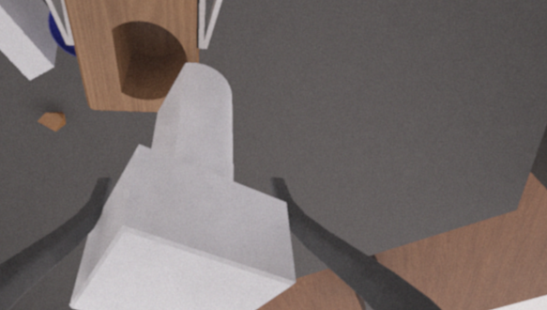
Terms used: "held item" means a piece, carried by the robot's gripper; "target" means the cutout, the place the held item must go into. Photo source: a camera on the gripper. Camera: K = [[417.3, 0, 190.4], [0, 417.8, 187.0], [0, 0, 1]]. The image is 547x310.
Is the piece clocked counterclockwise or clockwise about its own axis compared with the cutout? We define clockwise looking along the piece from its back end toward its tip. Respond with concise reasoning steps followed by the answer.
Across its tip, its midline runs from (165, 84) to (217, 108)
Matched to the cutout, that would run from (162, 95) to (220, 97)
So it's rolled about 27° clockwise
Answer: Clockwise
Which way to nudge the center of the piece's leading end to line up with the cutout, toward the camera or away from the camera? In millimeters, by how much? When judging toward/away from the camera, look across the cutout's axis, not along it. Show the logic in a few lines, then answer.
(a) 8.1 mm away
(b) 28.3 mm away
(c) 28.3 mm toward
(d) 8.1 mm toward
Tip at (191, 96), cutout at (143, 63)
Gap along the axis ≈ 7.8 mm
Pushed straight in, it lands at (192, 87)
Its miss has a component of 14.4 px away from the camera
Scale that way ≈ 1.77 px/mm
Offset = 14.4 / 1.77 = 8.1 mm
Answer: d
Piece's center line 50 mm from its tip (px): (185, 172)
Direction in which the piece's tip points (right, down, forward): [0.06, -0.75, 0.66]
